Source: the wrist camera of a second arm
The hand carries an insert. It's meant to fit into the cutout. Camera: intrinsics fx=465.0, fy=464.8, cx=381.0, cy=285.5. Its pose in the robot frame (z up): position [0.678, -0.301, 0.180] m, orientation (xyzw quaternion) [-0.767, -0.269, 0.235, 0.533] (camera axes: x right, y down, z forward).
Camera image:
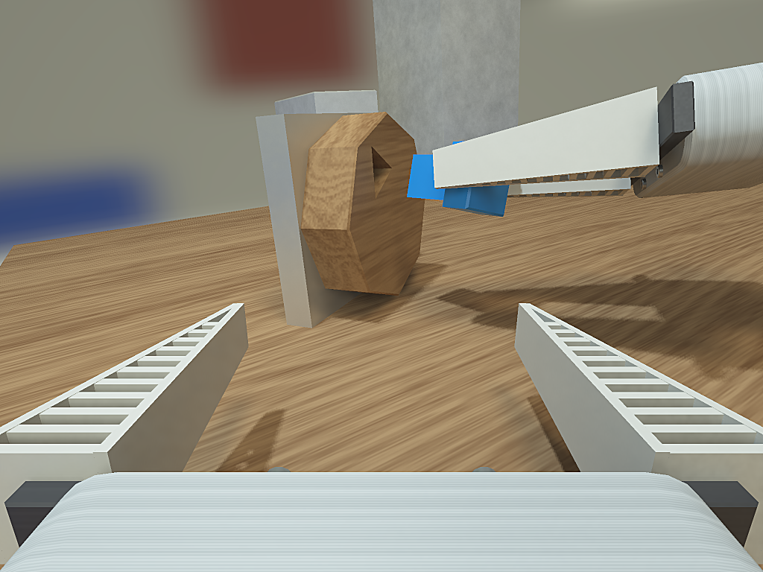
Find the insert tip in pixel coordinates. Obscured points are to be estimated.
(416, 178)
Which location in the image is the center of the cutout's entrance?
(380, 171)
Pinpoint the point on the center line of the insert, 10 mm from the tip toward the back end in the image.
(430, 178)
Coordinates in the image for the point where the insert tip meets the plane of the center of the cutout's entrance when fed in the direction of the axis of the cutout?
(386, 178)
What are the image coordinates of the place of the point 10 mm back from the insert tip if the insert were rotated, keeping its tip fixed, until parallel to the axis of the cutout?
(434, 177)
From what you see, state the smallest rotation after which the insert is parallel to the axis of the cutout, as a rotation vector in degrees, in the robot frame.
[0, 0, 24]
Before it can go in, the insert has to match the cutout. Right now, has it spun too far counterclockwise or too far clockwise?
clockwise
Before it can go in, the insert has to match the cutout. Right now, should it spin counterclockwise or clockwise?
counterclockwise
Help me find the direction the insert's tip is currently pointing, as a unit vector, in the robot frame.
[-0.99, 0.13, 0.00]
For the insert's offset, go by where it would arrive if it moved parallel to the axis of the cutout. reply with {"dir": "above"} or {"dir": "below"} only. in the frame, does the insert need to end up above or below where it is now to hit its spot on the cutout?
{"dir": "above"}
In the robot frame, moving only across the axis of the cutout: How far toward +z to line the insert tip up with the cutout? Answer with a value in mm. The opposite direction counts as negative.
5
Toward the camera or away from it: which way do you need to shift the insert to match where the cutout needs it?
Toward
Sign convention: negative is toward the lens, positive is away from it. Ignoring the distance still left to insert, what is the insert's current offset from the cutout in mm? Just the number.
8
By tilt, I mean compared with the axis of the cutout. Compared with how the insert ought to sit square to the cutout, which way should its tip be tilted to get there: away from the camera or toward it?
Toward it
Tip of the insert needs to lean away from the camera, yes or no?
No
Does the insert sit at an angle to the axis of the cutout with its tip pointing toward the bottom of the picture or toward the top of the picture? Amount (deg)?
2 deg up
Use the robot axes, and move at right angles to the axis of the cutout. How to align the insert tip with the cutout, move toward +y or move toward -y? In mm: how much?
7 mm -y
